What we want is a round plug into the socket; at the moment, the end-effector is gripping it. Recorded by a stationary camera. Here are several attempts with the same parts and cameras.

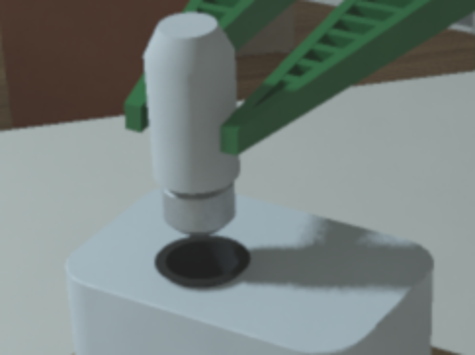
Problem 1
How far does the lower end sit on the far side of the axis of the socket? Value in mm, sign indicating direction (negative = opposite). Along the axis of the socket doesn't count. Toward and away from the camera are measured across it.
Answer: -0.2
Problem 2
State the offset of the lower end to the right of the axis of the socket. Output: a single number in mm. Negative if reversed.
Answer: 0.0

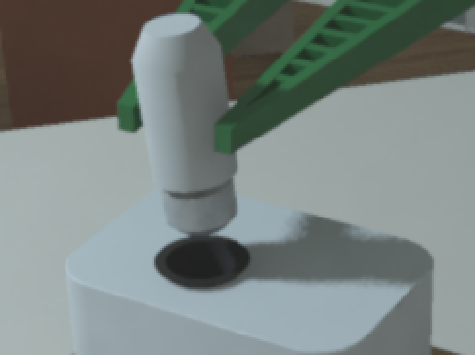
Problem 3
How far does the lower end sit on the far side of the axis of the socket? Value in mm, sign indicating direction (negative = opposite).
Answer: 1.7
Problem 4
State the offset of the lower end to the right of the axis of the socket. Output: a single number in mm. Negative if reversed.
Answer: 0.8

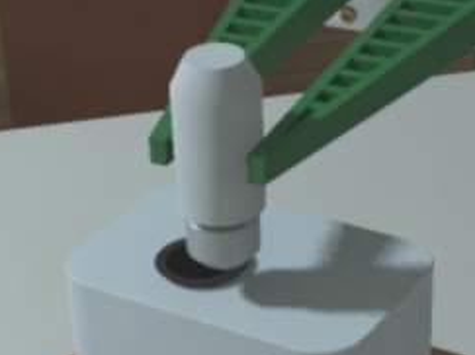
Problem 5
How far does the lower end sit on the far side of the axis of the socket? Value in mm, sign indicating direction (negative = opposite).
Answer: -10.9
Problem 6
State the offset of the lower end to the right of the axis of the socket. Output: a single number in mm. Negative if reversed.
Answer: 5.4

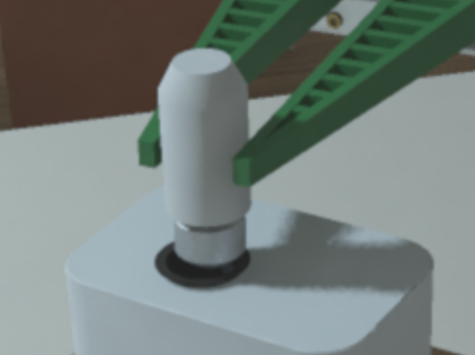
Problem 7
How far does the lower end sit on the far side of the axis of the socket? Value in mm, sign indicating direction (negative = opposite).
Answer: -0.8
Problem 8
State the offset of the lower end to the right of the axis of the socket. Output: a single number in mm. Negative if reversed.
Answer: 2.2

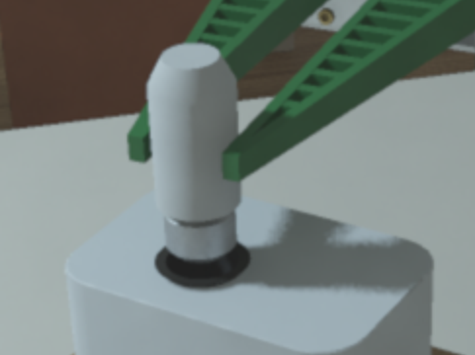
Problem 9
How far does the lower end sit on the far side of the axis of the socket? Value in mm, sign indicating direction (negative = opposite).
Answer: 0.0
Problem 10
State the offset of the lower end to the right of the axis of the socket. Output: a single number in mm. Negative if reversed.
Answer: 0.0

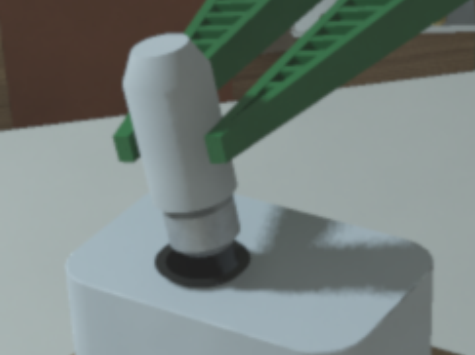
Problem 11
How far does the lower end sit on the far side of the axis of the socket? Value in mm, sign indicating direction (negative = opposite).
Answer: -3.3
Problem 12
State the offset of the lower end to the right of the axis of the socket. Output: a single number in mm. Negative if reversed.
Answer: 1.5

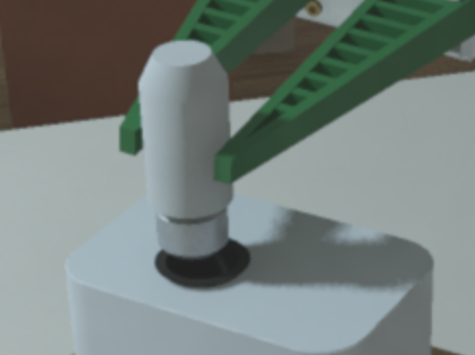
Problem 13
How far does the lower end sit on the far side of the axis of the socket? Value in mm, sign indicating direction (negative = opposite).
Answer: 1.1
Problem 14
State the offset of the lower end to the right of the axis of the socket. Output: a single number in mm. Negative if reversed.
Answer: -1.9

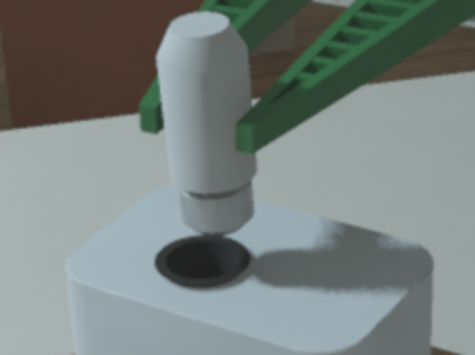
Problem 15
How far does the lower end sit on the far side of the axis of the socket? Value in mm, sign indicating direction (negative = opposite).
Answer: -1.9
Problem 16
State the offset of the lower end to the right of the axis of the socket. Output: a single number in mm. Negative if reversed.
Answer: 4.5
